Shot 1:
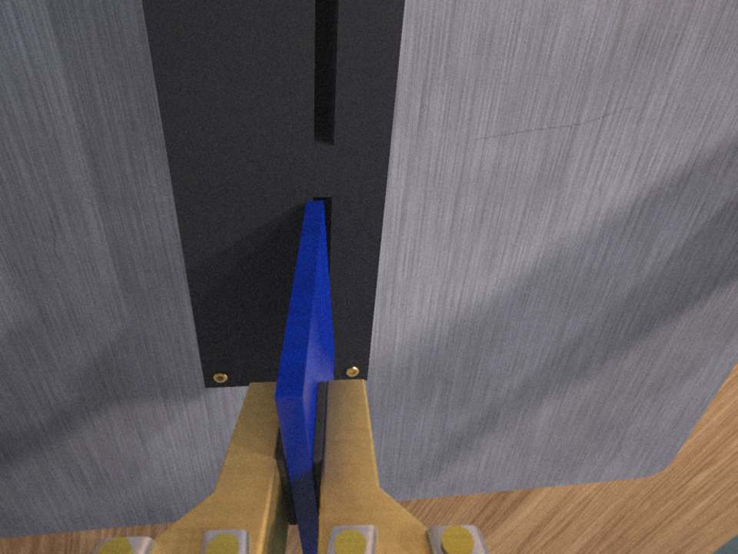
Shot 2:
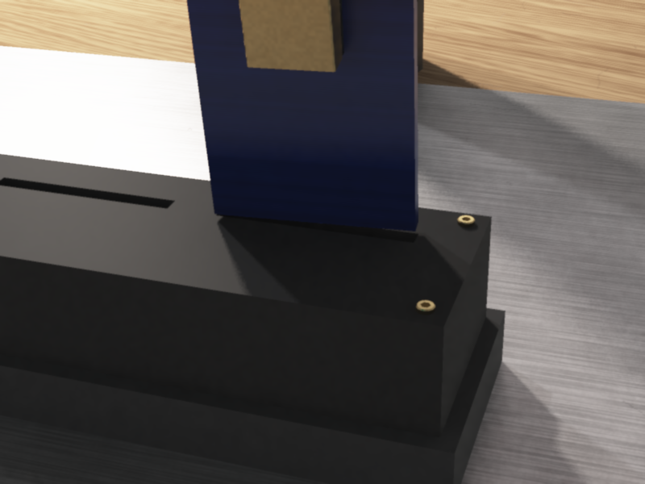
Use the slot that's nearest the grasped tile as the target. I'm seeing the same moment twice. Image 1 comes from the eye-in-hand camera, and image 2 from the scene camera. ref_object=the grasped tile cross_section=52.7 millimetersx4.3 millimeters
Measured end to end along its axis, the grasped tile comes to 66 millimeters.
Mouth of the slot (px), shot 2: (315, 224)
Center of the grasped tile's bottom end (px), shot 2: (314, 218)
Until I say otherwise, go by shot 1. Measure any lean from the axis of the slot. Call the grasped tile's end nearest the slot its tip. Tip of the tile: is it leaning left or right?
Right.
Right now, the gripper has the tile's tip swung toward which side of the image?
Right
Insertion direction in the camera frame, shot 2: [0.02, 0.88, 0.48]
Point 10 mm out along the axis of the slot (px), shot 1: (322, 301)
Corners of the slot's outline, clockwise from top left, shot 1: (313, 196), (332, 197), (327, 348), (311, 348)
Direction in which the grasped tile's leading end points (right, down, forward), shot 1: [-0.03, -0.57, 0.82]
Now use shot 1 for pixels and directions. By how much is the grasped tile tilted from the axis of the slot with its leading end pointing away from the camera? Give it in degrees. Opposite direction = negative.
0
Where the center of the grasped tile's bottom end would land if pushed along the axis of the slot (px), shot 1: (321, 280)
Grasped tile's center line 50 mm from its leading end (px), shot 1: (310, 425)
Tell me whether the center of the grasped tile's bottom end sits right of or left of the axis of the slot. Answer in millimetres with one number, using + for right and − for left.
0.3
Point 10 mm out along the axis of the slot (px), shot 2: (314, 189)
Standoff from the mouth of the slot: 1.6 mm
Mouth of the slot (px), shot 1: (320, 280)
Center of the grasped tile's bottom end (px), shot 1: (322, 283)
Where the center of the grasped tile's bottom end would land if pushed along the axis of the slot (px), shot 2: (315, 223)
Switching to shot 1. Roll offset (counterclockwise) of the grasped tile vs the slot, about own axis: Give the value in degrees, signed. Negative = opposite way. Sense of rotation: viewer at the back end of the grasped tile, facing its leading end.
5
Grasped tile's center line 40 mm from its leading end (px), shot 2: (305, 76)
